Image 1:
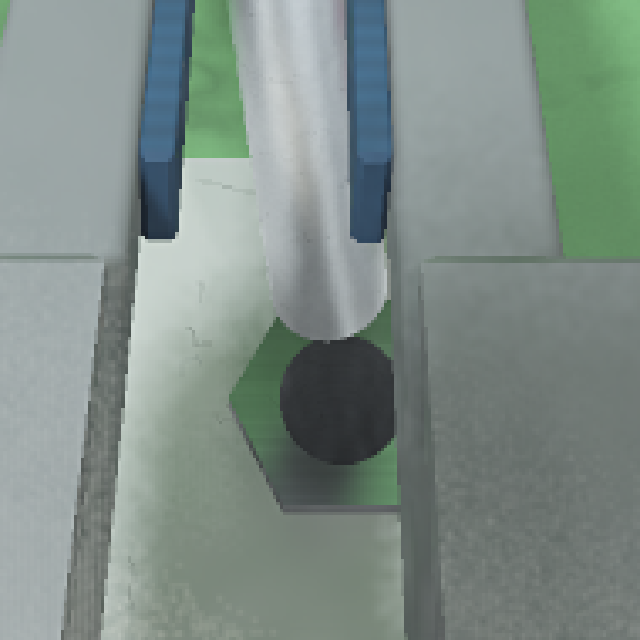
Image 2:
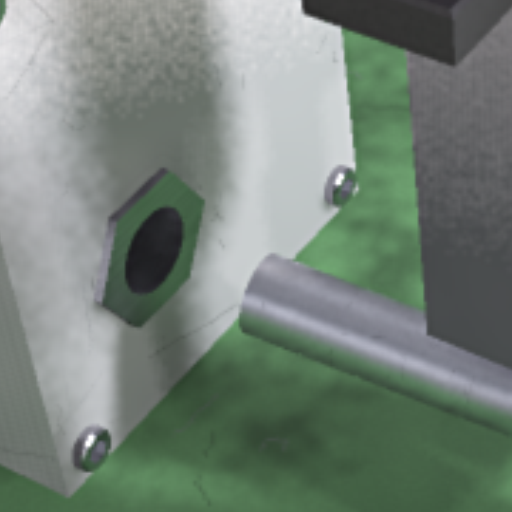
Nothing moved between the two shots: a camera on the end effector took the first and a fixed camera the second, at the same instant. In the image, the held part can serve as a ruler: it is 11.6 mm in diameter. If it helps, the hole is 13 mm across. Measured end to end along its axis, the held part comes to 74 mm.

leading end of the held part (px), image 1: (329, 286)
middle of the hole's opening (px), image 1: (342, 397)
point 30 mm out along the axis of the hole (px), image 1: (355, 220)
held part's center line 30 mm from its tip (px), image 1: (300, 59)
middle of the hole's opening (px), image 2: (154, 250)
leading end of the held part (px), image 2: (259, 293)
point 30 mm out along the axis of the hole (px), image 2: (335, 326)
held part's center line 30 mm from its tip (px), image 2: (460, 370)
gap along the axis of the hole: 16.1 mm
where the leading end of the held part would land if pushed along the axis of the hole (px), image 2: (164, 253)
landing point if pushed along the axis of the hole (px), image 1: (323, 376)
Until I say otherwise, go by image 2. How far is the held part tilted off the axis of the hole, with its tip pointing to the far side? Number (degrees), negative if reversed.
-10
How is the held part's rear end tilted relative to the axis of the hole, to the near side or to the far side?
far side
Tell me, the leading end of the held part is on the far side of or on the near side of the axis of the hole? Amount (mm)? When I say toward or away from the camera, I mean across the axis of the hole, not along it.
far side, 2.8 mm
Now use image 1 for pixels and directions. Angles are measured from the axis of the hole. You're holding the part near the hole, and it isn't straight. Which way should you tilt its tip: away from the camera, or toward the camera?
away
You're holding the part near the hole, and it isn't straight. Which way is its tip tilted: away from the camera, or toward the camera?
toward
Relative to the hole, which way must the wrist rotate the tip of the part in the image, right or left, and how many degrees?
Left, 8 degrees
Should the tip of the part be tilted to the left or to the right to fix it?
The tip should be tilted to the left.
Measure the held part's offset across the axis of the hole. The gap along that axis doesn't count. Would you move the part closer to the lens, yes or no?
Yes
